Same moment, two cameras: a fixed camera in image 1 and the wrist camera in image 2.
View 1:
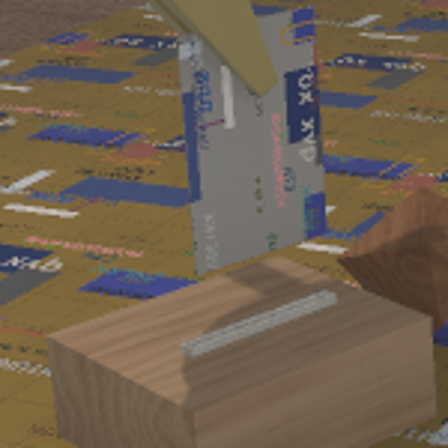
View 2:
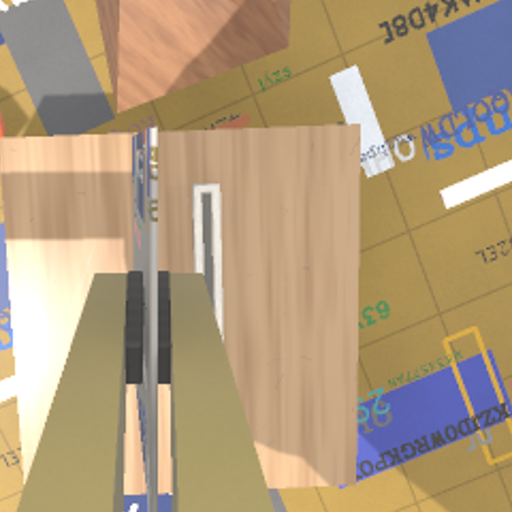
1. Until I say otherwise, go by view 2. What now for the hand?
Roll the held plastic card 2 deg counterclockwise, as seen from its rear end. Shift the held plastic card 19 mm right and 14 mm down in the image. Then push it straight in.
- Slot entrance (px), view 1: [260, 317]
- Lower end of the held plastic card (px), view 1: [262, 253]
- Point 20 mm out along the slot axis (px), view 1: [255, 263]
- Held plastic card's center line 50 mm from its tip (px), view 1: [253, 120]
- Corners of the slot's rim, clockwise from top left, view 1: [189, 342], [323, 292], [327, 294], [193, 344]
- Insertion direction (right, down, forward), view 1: [0.03, 0.97, 0.26]
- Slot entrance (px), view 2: [209, 302]
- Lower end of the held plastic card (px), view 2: [135, 254]
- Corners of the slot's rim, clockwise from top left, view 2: [202, 193], [211, 193], [216, 406], [207, 406]
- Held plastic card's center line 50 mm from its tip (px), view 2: [143, 291]
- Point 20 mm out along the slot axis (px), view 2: [217, 319]
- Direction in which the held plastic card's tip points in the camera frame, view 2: [-0.05, -0.20, 0.98]
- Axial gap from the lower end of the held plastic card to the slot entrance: 14 mm
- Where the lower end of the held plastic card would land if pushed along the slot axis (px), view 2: [135, 246]
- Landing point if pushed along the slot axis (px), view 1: [266, 291]
